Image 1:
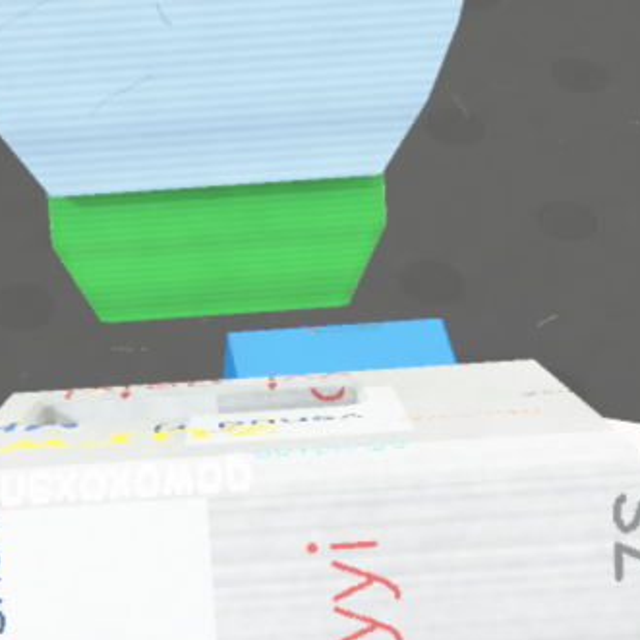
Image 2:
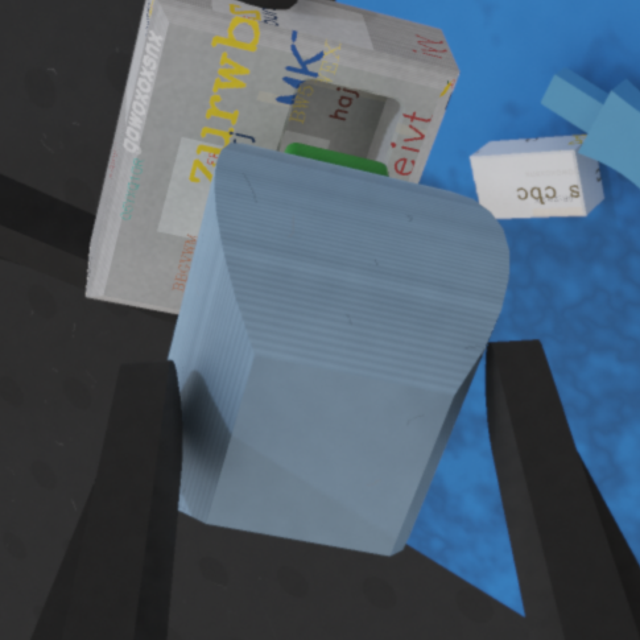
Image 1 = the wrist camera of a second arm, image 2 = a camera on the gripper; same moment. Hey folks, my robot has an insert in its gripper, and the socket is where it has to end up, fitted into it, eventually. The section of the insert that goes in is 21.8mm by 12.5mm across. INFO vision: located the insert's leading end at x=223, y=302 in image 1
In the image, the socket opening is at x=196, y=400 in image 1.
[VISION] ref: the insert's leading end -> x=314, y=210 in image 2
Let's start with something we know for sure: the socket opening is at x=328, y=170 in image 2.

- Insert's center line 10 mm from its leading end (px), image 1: x=213, y=154
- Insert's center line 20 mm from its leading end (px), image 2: x=318, y=296
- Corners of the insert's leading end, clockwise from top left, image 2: x=294, y=143, x=369, y=160, x=334, y=274, x=262, y=258
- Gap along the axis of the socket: 6.9 mm
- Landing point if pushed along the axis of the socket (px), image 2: x=309, y=184
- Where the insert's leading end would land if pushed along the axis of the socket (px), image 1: x=230, y=402
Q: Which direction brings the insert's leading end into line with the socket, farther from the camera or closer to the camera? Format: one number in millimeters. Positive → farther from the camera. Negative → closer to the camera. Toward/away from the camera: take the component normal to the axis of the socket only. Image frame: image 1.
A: 1.8
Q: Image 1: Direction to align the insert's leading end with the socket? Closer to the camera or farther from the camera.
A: Farther
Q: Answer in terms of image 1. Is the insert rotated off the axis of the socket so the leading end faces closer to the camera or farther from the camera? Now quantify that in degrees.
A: 4.2° farther
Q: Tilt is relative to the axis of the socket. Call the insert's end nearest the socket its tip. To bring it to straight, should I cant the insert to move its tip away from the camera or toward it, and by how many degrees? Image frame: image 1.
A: Tip toward the camera, 4.2°
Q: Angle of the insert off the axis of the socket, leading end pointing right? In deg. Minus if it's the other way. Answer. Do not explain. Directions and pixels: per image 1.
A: 0.1
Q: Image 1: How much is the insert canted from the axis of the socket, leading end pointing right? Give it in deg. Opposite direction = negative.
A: 0.1
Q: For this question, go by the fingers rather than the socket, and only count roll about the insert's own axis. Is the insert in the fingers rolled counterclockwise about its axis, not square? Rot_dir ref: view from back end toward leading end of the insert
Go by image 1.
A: No
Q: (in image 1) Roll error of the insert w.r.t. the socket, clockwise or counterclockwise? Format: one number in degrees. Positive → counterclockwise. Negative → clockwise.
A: 1.6
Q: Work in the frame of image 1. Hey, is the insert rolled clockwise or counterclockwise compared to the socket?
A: Counterclockwise
